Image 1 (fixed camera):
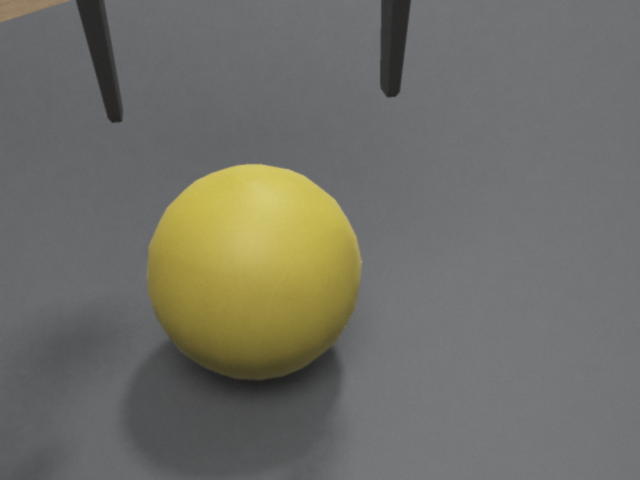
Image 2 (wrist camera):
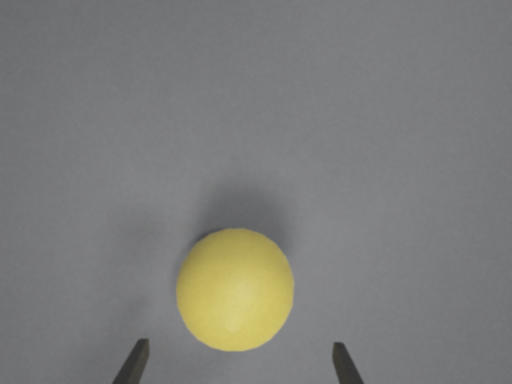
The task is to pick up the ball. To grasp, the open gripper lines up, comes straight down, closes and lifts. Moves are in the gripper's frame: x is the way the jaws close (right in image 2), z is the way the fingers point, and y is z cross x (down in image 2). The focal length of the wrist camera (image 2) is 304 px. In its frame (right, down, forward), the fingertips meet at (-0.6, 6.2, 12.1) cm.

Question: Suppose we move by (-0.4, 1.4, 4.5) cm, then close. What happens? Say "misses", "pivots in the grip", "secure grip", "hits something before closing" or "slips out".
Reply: secure grip

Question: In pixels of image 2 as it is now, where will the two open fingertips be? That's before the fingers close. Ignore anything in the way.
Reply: (168, 305) and (300, 308)

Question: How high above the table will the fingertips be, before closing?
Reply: 3.9 cm
